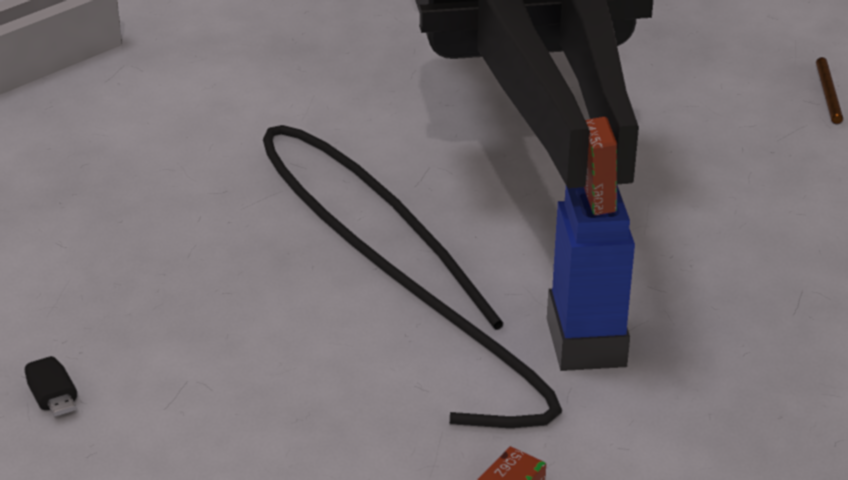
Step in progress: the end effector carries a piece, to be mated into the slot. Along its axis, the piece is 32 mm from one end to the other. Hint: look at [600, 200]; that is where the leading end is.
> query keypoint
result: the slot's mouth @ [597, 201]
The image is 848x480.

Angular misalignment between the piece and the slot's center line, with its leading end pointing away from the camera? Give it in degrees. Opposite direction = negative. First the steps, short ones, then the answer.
If it were straight, the piece would be seen about 57° from end-on
It's seen about 47° from end-on
Its upper end leans 57 - 47 = 10° towards the camera, so its leading end points away from the camera
Answer: 10
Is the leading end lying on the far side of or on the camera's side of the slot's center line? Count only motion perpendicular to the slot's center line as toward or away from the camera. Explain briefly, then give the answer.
Leading end at [600, 200], slot at [597, 201]
Gap along the axis ≈ 2.8 mm
Pushed straight in, it lands at [599, 207]
Its miss has a component of 5.9 px towards the camera
Scale that way ≈ 1.61 px/mm
Offset = 5.9 / 1.61 = 3.7 mm
Answer: Camera's side
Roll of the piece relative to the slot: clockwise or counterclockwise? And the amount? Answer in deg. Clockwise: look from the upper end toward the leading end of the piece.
Counterclockwise, 3°
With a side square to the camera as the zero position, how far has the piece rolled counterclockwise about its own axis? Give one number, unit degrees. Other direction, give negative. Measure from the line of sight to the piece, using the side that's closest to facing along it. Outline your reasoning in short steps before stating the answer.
Across its leading end, its midline runs from [591, 202] to [609, 199]
Square to the camera, that would run from [591, 200] to [609, 200]
So it's rolled about 13° counterclockwise
Answer: 13
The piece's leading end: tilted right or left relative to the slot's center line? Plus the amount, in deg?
Right, 4°
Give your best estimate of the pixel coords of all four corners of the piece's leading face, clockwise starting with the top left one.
[587, 189], [604, 186], [613, 211], [595, 214]
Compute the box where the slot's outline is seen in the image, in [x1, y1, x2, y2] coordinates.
[579, 188, 615, 215]
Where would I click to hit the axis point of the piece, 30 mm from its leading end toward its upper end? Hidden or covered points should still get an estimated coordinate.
[599, 134]
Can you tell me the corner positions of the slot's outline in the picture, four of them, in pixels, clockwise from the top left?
[579, 189], [606, 188], [615, 213], [587, 215]
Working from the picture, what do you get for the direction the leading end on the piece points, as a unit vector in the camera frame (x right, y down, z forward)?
[0.08, 0.71, 0.70]
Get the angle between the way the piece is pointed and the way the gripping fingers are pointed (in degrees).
99°
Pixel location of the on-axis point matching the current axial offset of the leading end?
[597, 194]
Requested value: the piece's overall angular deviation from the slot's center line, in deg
11°
